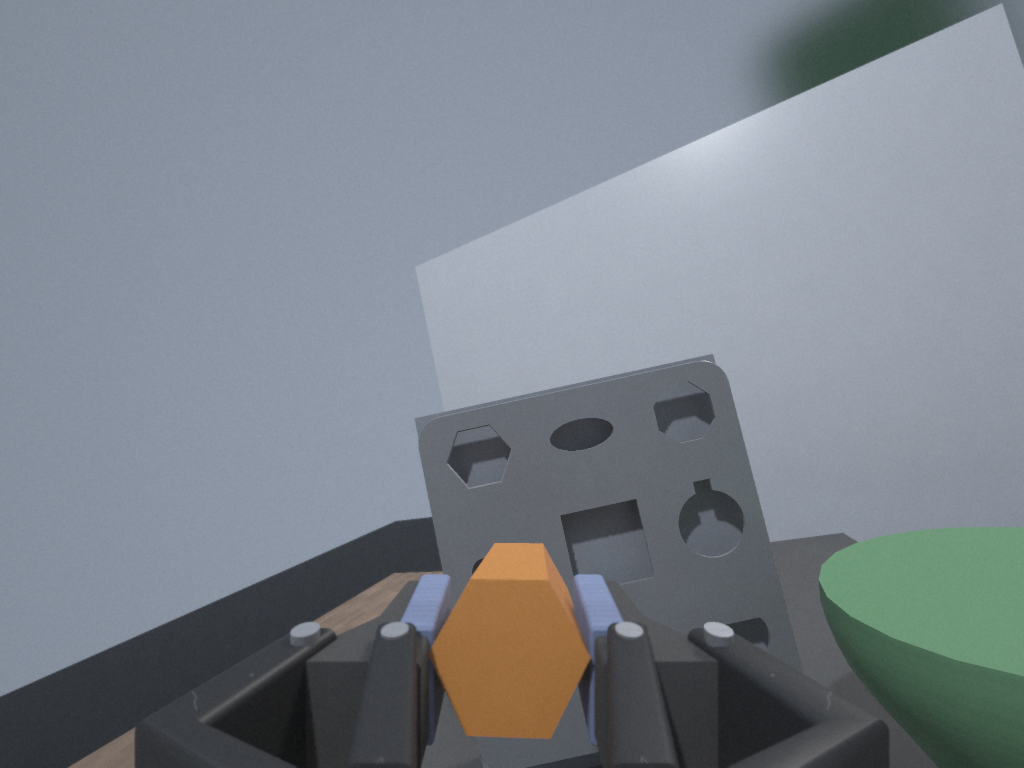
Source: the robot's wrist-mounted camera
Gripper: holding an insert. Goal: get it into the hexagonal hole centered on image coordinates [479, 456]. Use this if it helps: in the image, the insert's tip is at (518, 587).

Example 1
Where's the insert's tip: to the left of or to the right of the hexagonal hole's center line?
Right

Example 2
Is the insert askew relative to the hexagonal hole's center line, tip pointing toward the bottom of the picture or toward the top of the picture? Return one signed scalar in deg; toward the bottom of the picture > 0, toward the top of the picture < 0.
9

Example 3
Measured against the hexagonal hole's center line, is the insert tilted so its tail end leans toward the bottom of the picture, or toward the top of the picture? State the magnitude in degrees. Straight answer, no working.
Up, 9°

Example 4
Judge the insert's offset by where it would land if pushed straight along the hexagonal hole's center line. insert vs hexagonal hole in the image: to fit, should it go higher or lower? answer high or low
high

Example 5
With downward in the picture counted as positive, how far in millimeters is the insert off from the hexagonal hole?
+29.7 mm

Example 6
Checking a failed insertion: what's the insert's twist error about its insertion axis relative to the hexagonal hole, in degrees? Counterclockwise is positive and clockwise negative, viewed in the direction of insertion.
-12°

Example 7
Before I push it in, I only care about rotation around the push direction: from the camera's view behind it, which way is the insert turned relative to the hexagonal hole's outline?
Clockwise

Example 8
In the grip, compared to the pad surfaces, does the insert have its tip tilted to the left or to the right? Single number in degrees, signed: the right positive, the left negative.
3

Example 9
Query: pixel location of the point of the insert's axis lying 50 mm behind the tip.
(509, 651)

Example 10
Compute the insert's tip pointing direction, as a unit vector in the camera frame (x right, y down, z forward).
[0.05, 0.23, 0.97]

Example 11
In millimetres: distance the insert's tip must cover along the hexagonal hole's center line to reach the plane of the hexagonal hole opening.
Unclear from nearly end-on: probably 87 to 110 mm. A look from the side would settle it.

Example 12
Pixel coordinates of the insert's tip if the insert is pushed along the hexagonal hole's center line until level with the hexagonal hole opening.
(518, 516)
